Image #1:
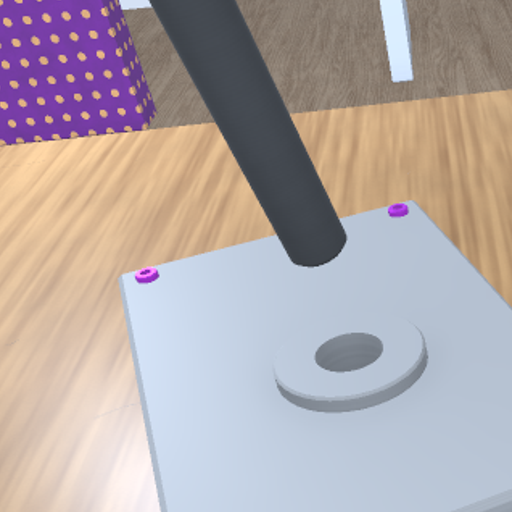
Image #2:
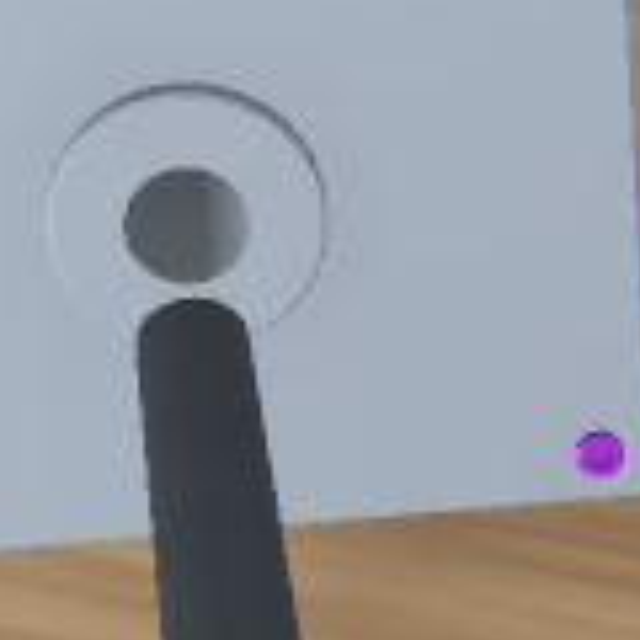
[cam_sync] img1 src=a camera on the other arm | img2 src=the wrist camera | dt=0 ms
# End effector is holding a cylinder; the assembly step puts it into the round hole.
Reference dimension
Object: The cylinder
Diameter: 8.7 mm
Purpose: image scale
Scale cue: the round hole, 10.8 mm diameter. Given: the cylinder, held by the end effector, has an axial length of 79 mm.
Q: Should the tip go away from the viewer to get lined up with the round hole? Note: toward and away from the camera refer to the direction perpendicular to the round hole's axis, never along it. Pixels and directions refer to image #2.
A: No
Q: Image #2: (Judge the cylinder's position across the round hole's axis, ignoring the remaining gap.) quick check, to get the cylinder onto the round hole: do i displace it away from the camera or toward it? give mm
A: toward the camera, 0.6 mm
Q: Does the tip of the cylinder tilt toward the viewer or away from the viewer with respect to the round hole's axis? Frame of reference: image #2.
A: Toward
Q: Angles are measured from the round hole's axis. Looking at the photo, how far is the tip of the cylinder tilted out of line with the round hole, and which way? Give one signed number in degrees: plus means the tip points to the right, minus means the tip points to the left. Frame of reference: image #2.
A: -4°
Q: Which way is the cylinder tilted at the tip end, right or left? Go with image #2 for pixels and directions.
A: Left
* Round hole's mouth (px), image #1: [349, 351]
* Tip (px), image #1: [321, 251]
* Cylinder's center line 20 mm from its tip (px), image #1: [256, 124]
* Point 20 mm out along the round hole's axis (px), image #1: [321, 234]
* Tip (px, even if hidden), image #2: [191, 334]
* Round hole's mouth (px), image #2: [186, 226]
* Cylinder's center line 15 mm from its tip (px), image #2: [209, 478]
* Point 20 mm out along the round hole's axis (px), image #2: [188, 342]
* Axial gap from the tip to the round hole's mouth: 17.6 mm
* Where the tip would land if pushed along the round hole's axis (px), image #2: [189, 232]
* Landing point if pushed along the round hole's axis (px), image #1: [345, 353]
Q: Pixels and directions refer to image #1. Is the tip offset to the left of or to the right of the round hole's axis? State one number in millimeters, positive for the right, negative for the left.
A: -0.6
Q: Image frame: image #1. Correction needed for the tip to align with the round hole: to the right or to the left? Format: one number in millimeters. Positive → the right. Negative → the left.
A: 0.6
